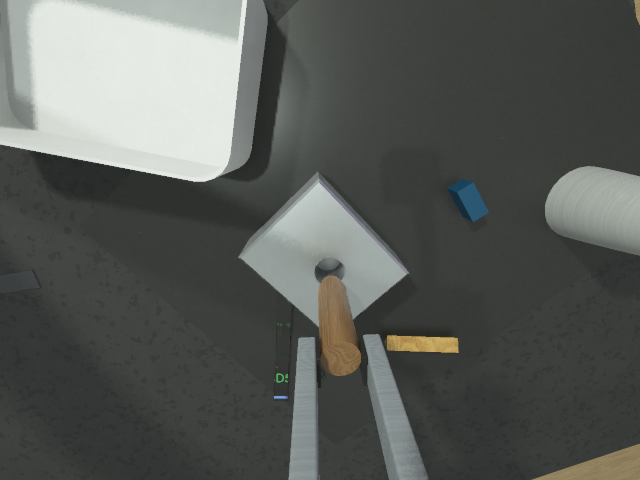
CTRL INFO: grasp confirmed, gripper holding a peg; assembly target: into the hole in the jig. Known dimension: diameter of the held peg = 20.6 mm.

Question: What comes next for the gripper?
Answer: It's lined up and straight, so push it straight in.
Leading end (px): (330, 283)
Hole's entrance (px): (329, 272)
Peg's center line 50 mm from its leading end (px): (335, 319)
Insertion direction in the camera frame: [-0.04, -0.31, 0.95]
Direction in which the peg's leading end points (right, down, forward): [-0.04, -0.31, 0.95]
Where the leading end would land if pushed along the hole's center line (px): (329, 273)
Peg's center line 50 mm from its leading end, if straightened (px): (335, 319)
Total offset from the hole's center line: 1 mm
